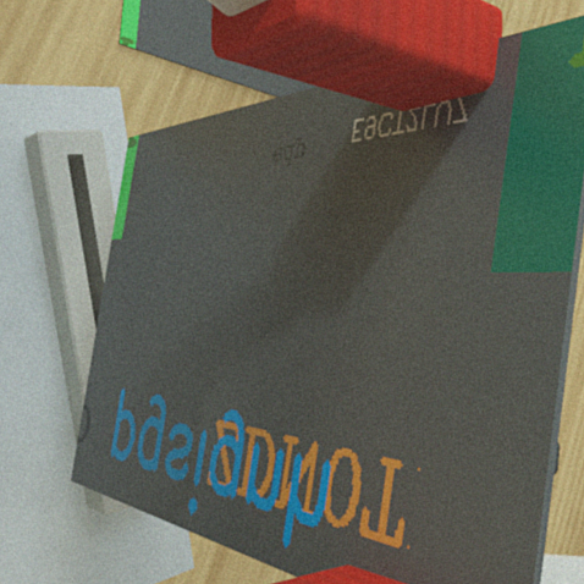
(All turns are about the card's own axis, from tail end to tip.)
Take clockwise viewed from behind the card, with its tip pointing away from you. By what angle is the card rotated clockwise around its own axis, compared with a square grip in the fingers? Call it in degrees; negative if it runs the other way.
+8
